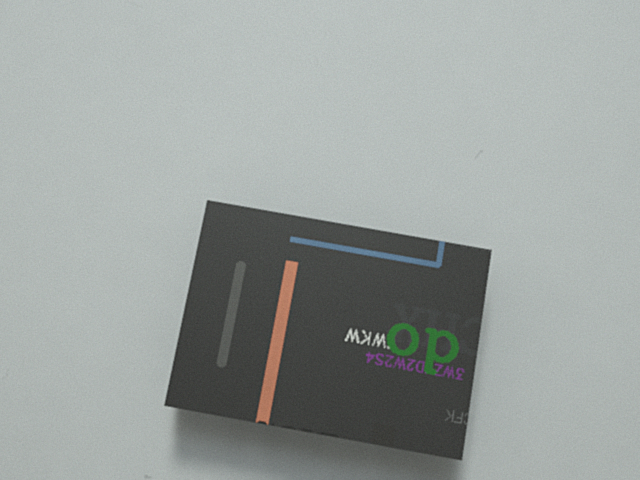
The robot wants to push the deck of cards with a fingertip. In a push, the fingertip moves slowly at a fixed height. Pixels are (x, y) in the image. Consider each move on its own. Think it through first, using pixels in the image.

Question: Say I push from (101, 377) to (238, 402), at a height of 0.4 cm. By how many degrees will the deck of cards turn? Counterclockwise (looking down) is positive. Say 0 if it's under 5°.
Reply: Center of mass: (330, 327)
Looking along the push, its line passes 3.1 cm right of the center of mass.
Pushing on the right turns it counterclockwise.
Answer: 22

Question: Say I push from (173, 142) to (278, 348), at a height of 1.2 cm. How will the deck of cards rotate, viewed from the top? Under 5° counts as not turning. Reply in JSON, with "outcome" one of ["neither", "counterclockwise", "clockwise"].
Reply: Center of mass: (330, 327)
Looking along the push, its line passes 1.9 cm right of the center of mass.
Pushing on the right turns it counterclockwise.
Answer: {"outcome": "counterclockwise"}
